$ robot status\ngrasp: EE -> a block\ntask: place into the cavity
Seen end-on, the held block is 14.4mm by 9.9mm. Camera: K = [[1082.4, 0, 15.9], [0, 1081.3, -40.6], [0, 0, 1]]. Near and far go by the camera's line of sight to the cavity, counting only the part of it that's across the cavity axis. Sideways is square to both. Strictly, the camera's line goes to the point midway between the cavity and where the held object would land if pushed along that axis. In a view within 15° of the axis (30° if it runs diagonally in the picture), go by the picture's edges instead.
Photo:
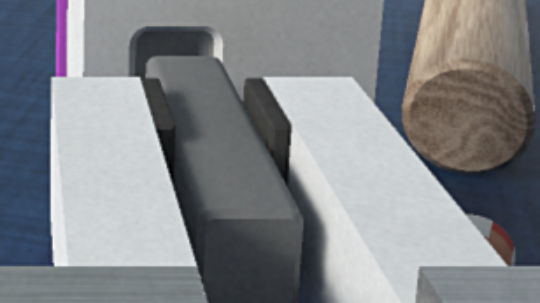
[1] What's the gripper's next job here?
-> It's lined up and straight, so guide it straight in.
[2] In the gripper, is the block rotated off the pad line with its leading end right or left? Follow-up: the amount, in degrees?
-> 0°
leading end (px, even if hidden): (181, 105)
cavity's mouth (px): (174, 85)
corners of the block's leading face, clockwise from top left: (151, 59), (216, 59), (211, 150), (148, 150)
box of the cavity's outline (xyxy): [133, 32, 216, 136]
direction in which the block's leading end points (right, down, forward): [0.00, -0.26, 0.97]
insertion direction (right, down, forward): [0.00, -0.26, 0.97]
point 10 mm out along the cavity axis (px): (185, 114)
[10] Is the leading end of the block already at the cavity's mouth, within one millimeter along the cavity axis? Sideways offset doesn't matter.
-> no
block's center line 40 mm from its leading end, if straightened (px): (243, 267)
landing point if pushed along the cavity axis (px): (174, 86)
